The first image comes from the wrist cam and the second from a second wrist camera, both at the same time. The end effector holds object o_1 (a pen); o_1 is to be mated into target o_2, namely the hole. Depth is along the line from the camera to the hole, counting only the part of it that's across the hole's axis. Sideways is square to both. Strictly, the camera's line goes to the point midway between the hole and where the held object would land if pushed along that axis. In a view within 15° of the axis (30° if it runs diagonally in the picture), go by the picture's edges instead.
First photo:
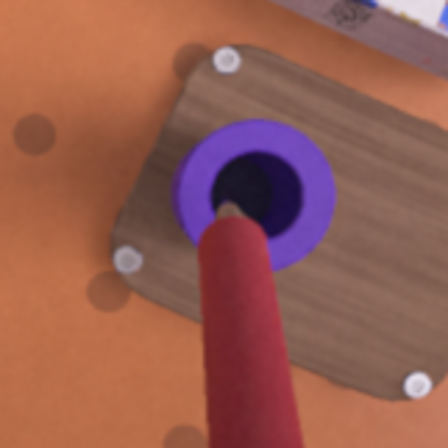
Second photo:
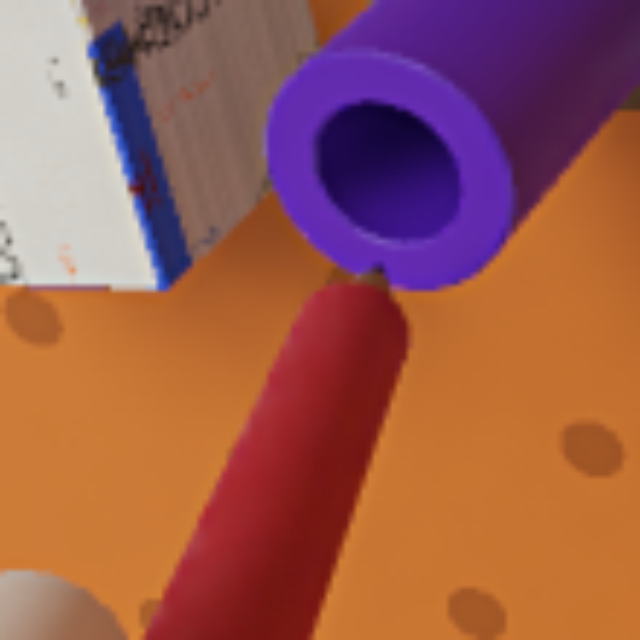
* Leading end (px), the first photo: (227, 201)
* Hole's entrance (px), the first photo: (256, 196)
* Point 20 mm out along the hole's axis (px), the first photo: (269, 197)
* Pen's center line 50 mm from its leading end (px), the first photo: (247, 377)
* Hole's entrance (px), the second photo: (386, 175)
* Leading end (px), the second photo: (379, 268)
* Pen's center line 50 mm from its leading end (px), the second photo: (275, 523)
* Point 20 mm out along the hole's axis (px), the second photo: (277, 287)
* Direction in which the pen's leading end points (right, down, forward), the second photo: [-0.07, -0.31, 0.95]
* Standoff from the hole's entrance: 9.1 mm
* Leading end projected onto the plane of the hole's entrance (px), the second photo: (424, 218)
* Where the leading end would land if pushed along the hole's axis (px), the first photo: (223, 200)
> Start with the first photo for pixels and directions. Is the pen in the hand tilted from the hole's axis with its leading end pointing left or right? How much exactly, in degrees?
Right, 1°
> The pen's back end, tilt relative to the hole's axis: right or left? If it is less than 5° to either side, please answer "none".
none
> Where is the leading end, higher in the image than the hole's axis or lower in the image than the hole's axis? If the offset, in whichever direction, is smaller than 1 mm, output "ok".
ok
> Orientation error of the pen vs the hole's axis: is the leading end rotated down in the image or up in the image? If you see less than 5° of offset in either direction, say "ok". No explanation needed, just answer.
Up
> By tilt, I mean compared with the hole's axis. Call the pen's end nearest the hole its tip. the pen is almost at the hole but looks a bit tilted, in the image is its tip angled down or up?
its tip is angled up.
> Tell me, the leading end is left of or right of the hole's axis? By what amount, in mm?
Left, 5.0 mm
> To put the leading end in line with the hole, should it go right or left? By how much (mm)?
Right, 5.0 mm
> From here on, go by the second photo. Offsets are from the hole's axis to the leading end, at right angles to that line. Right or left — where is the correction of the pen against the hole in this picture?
Left
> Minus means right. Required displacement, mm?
5.0 mm
